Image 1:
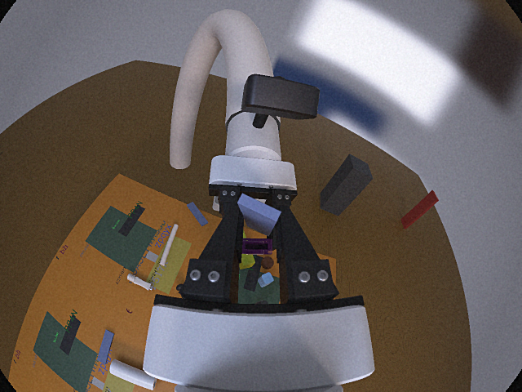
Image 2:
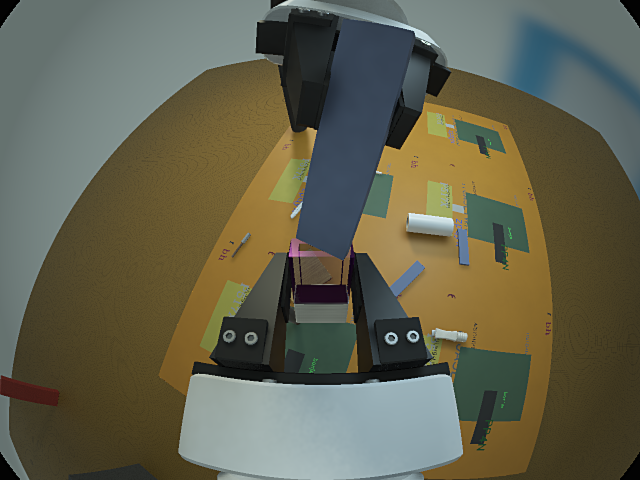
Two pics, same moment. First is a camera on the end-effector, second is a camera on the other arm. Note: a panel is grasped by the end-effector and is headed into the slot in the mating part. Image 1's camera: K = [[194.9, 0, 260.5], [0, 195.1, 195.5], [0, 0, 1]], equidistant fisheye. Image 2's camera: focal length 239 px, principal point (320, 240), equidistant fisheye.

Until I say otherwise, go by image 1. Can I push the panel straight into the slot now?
Not yet. Tilt the panel's back end 12° right, pivoting on its tip. Turn it 26° counterclockwise, as seen from its back end. Shift the panel 15 mm down in the image. Then slide it straight in.

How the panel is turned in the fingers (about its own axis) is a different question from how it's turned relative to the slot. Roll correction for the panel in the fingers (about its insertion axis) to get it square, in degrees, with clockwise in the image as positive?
-26°

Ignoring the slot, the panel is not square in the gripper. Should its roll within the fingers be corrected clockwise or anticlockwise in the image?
Anticlockwise
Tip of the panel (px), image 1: (259, 228)
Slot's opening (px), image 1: (256, 246)
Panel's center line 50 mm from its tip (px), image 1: (259, 218)
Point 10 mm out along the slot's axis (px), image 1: (258, 245)
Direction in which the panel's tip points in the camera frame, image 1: [-0.01, 0.29, 0.96]
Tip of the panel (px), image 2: (321, 246)
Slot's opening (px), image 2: (321, 247)
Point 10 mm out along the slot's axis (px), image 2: (321, 229)
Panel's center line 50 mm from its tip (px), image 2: (355, 118)
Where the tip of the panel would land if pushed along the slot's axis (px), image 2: (321, 268)
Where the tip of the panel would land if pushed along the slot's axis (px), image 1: (256, 230)
